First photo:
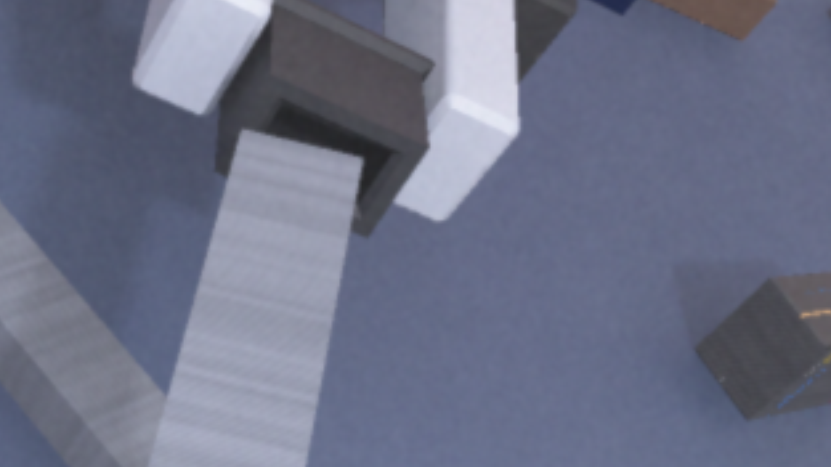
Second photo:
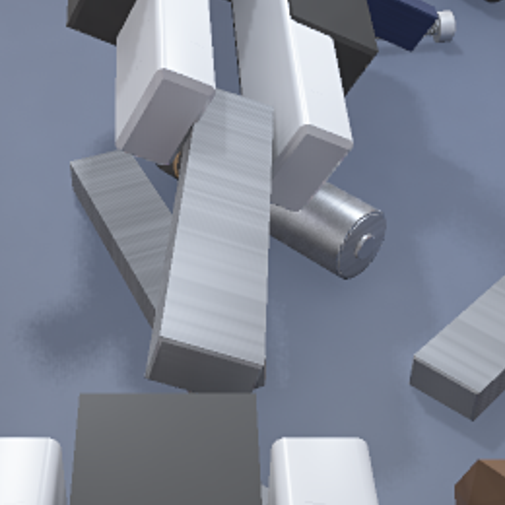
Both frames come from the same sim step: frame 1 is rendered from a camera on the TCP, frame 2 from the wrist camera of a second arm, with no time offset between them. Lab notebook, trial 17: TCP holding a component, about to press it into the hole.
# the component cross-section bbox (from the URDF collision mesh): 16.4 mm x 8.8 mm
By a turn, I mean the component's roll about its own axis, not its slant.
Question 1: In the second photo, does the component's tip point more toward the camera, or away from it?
Toward

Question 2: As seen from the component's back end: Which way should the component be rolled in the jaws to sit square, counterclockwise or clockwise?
Counterclockwise

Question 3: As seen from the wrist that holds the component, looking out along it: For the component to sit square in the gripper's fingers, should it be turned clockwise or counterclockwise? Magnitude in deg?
Counterclockwise, 9°
